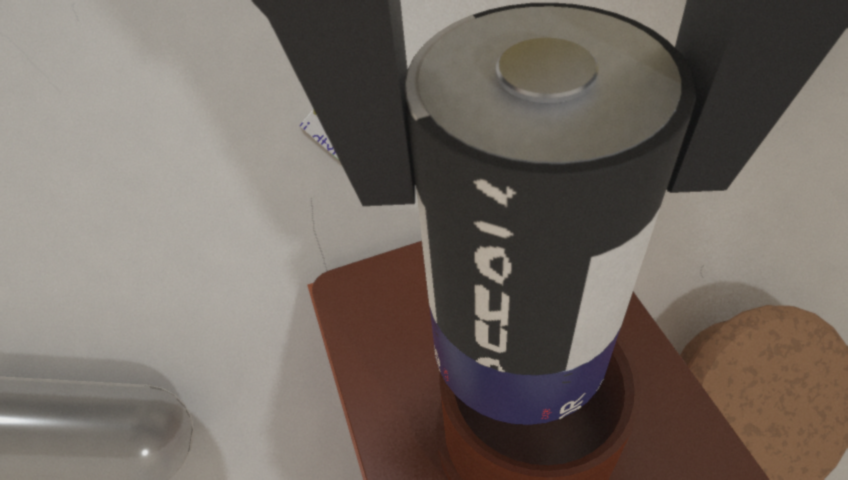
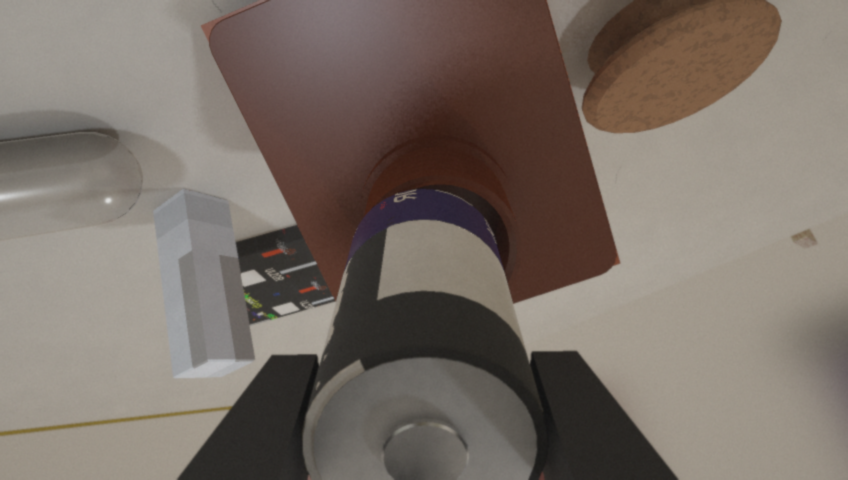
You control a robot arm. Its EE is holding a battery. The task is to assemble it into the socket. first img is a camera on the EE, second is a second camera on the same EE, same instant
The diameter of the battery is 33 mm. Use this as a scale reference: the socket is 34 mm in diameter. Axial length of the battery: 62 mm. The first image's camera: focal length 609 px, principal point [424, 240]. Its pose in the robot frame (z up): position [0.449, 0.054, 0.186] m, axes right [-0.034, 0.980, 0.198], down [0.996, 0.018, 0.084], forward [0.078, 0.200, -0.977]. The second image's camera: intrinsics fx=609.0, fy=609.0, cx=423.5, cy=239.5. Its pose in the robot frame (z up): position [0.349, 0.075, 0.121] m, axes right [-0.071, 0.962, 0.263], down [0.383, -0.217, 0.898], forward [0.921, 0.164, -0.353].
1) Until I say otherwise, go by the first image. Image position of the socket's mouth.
[538, 377]
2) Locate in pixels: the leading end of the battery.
[519, 342]
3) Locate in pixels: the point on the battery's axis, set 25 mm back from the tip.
[527, 263]
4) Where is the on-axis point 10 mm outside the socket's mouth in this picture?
[541, 352]
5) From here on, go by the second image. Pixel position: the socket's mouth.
[439, 253]
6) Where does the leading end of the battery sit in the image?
[423, 258]
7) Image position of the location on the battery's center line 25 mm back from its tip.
[424, 314]
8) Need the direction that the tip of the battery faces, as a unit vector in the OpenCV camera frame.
[0.00, -0.39, 0.92]
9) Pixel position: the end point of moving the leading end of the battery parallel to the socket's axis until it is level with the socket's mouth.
[423, 243]
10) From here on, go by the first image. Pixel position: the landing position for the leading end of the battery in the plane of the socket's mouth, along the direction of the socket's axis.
[517, 364]
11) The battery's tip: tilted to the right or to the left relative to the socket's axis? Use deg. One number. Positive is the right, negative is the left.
0
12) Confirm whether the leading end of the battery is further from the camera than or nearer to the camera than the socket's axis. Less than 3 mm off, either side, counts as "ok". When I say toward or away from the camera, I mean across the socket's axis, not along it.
ok
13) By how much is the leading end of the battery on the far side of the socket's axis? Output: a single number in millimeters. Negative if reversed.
2.1
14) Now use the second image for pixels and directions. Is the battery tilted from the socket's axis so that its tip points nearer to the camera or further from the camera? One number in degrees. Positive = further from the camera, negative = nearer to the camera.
0
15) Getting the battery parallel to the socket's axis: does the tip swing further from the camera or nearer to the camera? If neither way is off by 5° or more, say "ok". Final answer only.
ok
